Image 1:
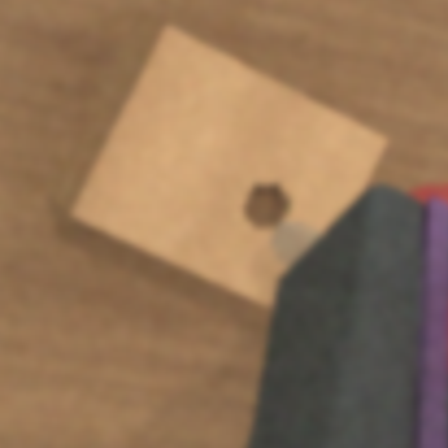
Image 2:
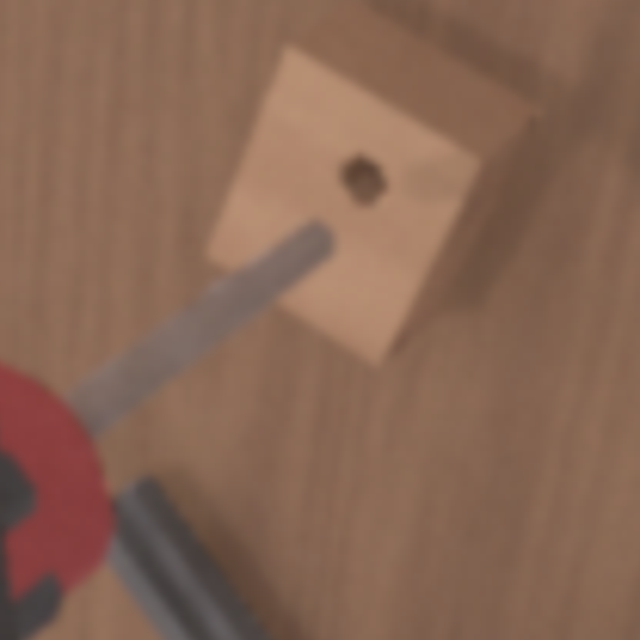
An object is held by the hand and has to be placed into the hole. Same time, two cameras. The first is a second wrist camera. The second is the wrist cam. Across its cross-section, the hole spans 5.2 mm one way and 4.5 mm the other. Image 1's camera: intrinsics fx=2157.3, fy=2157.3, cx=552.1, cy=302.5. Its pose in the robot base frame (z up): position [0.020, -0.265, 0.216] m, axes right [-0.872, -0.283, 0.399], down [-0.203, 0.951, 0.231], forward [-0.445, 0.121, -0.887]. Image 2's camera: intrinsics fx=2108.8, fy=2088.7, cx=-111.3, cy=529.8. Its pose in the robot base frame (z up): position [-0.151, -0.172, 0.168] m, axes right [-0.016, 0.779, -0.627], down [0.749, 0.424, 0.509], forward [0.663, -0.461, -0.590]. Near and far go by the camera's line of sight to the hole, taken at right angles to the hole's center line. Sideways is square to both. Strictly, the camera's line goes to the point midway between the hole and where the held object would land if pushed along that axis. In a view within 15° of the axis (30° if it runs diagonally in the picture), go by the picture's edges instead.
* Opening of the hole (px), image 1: (266, 207)
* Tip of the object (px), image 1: (289, 241)
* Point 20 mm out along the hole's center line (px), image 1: (328, 248)
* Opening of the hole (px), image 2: (363, 181)
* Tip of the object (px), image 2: (319, 238)
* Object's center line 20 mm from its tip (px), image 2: (181, 340)
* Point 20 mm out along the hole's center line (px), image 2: (246, 276)
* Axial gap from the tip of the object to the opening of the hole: 10.3 mm
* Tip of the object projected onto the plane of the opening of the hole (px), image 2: (376, 190)
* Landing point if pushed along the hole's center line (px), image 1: (259, 220)
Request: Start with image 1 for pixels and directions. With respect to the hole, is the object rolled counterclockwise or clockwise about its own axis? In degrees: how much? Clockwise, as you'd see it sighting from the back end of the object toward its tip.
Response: 5° clockwise
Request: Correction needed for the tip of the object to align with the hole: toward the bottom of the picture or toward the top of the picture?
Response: Up
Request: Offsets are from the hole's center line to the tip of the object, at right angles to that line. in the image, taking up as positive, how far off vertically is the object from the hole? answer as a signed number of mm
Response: -1.3 mm
